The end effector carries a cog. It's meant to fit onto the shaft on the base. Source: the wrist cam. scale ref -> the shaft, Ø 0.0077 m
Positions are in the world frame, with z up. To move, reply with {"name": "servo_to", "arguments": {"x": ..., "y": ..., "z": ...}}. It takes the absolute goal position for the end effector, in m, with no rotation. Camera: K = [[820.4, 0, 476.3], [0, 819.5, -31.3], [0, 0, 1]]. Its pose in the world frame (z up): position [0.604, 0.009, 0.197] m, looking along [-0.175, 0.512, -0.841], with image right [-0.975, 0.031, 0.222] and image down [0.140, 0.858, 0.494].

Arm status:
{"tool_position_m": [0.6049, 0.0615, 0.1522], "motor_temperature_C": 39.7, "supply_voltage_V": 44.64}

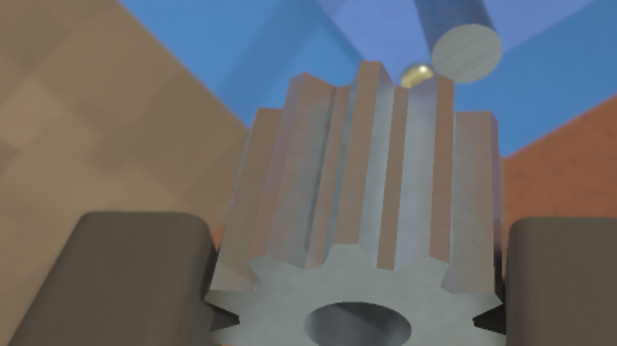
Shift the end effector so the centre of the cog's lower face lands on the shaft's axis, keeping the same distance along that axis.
{"name": "servo_to", "arguments": {"x": 0.5940, "y": 0.0620, "z": 0.1522}}
